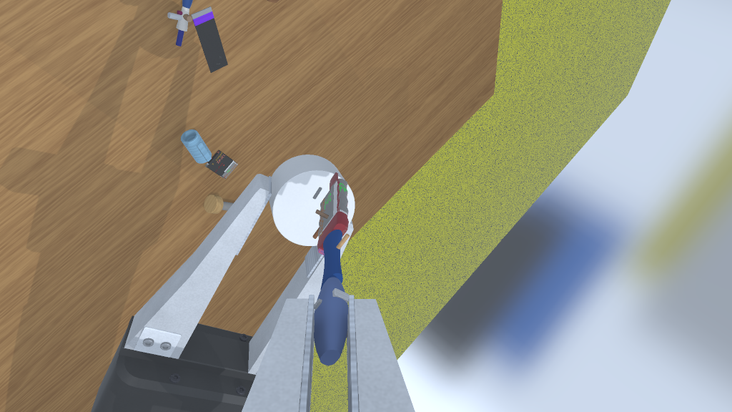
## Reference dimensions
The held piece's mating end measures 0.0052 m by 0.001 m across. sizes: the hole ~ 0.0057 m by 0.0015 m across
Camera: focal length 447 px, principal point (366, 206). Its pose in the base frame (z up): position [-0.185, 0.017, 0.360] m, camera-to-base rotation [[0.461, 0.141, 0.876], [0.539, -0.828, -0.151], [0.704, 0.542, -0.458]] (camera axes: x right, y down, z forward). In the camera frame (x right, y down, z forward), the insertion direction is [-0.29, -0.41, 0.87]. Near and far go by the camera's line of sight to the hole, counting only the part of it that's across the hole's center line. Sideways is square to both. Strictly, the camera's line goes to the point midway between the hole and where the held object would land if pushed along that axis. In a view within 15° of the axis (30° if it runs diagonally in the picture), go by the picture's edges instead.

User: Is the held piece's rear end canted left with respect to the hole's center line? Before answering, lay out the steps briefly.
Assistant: Tip at (334, 175)
50 mm back along its center line: (332, 250)
If it were straight, that would be at (371, 234)
The difference has a component of 41.8 px left
At about 3.33 px/mm, that's 41.8 / 3.33 = 12.6 mm
Its rear end leans asin(12.6 / 50) = 15° that way, so its tip points right
Final answer: yes
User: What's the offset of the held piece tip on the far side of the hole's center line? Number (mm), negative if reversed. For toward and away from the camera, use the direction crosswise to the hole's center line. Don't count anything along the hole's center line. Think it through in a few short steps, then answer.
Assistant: Tip at (334, 175), hole at (317, 193)
Gap along the axis ≈ 3.3 mm
Pushed straight in, it lands at (332, 173)
Its miss has a component of 10.3 px towards the camera
Scale that way ≈ 2.25 px/mm
Offset = 10.3 / 2.25 = 4.6 mm
Final answer: -4.6
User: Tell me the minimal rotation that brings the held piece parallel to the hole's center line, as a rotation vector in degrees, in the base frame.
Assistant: [-10, 8, -7]
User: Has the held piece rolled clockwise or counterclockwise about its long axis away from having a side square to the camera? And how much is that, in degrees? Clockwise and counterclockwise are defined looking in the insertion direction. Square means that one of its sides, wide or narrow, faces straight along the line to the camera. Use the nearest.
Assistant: 30° clockwise
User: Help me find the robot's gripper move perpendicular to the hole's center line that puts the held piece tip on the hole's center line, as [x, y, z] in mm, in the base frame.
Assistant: [-0.1, -10.2, -0.8]
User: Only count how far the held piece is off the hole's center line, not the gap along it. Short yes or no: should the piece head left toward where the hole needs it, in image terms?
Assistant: Yes
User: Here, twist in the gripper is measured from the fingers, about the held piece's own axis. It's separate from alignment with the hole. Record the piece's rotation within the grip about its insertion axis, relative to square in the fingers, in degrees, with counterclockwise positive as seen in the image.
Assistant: -30°
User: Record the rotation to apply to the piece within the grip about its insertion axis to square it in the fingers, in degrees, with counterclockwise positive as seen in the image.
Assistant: +30°
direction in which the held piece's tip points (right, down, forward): [-0.05, -0.51, 0.86]
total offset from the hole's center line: 10.3 mm
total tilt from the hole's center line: 15°
